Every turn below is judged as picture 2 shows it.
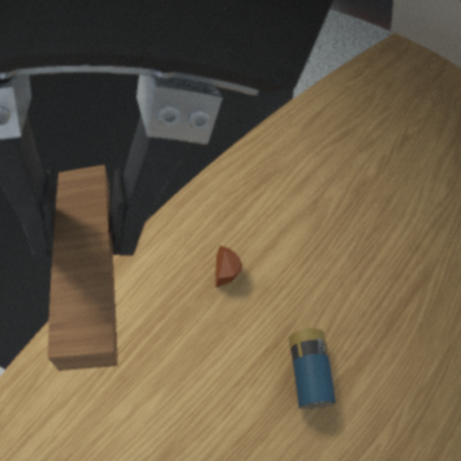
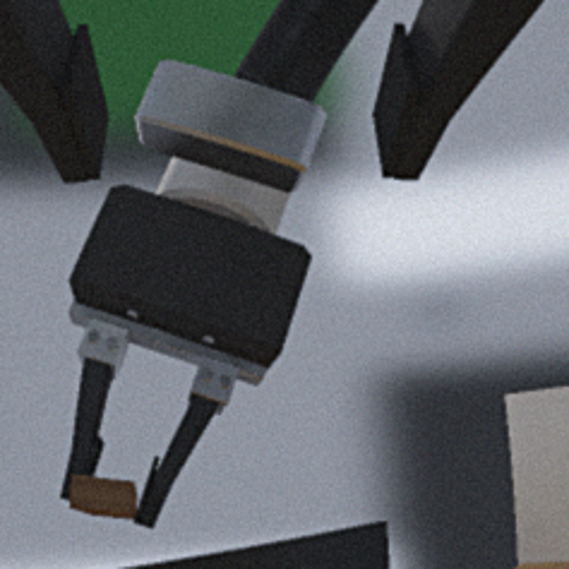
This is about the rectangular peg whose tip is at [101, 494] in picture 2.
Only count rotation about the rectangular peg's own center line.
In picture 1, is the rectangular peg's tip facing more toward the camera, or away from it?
toward

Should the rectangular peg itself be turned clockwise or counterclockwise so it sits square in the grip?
clockwise
